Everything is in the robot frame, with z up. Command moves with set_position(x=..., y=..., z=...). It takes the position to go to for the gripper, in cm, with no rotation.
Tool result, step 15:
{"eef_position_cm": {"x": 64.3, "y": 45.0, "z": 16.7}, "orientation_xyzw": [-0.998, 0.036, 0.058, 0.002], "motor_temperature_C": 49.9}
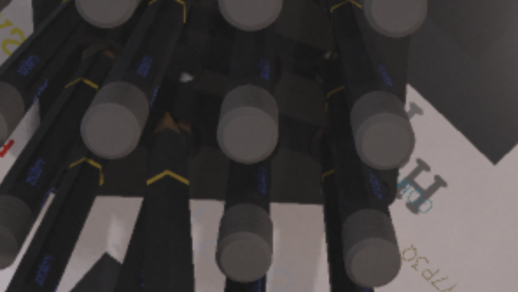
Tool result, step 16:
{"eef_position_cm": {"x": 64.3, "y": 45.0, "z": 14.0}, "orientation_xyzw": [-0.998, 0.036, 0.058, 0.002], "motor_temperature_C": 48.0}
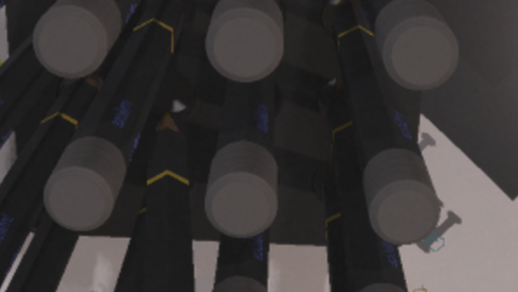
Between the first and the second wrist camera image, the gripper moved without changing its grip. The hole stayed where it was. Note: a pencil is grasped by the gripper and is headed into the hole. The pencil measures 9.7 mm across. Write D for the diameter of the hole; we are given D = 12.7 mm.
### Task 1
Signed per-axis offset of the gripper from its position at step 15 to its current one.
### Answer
{"x": 0.0, "y": 0.0, "z": -2.7}
